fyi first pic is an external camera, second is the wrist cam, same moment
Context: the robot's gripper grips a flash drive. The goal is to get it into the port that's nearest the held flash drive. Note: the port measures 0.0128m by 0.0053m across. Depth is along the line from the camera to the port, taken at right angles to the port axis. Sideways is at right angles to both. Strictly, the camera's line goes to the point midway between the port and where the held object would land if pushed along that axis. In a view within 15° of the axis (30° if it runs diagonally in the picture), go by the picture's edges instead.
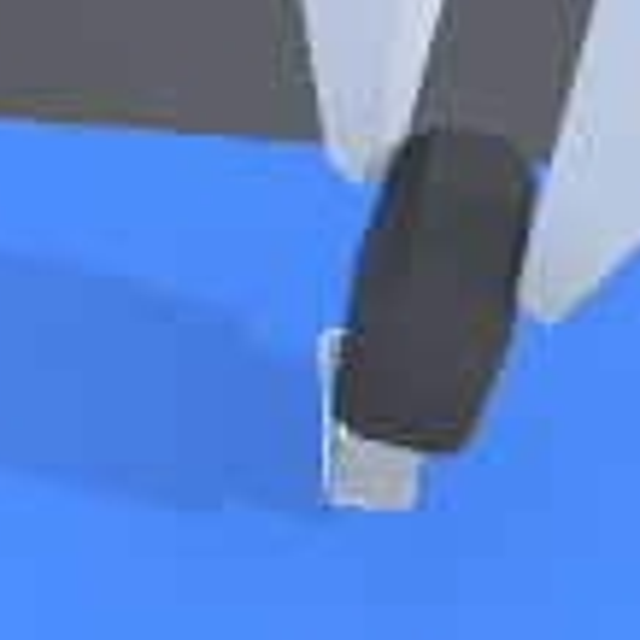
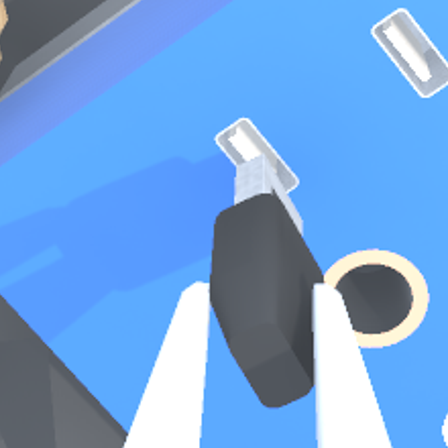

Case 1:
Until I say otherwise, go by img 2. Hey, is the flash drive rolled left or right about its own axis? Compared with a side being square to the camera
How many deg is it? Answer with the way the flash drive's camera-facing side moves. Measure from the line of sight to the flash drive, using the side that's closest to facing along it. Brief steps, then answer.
Across its tip, its midline runs from x=255, y=199 to x=283, y=186
Square to the camera, that would run from x=253, y=192 to x=285, y=192
So it's rolled about 27° left
Answer: left, 27 deg
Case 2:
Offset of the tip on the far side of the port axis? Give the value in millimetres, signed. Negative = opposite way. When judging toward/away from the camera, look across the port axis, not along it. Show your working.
Img 2: tip at x=269, y=192, port at x=257, y=160
Img 1: tip at x=380, y=426, port at x=366, y=419
Let g be the gap along the axis, d the offset away from img 2's camera, and s the offset to the right in img 2
s ≈ 1.9 mm
In img 2 it looks 4.2 mm out along the axis: 0.52 g + 0.86 d - 0.01 s = 4.2
In img 1 it looks -0.1 mm out along the axis: 0.51 g - 0.8 d - 0.3 s = -0.1
Solving: g = 4.4 mm, d = 2.2 mm
Answer: 2.2
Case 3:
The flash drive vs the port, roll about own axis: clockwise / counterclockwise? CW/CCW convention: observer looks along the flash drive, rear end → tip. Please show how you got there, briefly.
Across its tip, its midline runs from x=255, y=199 to x=283, y=186
Matched to the port, that would run from x=256, y=201 to x=282, y=183
So it's rolled about 10° clockwise
Answer: clockwise
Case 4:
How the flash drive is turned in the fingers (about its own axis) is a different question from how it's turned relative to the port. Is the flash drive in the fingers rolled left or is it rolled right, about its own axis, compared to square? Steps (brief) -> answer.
Across its tip, its midline runs from x=255, y=199 to x=283, y=186
Square in the fingers, that would run from x=253, y=192 to x=285, y=192
So it's rolled about 28° left
Answer: left
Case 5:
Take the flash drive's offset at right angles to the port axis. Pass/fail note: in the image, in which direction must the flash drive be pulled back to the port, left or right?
Left
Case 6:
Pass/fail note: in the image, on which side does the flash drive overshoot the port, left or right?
Right
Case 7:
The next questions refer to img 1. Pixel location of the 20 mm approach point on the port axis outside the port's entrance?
x=420, y=272
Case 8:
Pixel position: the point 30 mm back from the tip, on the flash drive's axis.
x=465, y=212
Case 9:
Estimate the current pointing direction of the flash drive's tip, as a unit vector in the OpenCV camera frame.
[-0.02, 0.56, 0.83]
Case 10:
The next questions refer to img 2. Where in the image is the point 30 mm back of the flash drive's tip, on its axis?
x=270, y=356
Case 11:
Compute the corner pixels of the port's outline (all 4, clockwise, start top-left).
x=215, y=138, x=244, y=118, x=298, y=182, x=269, y=202
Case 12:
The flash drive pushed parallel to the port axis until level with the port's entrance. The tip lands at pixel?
x=269, y=175
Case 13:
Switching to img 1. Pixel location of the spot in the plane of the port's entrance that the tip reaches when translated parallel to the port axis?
x=368, y=457
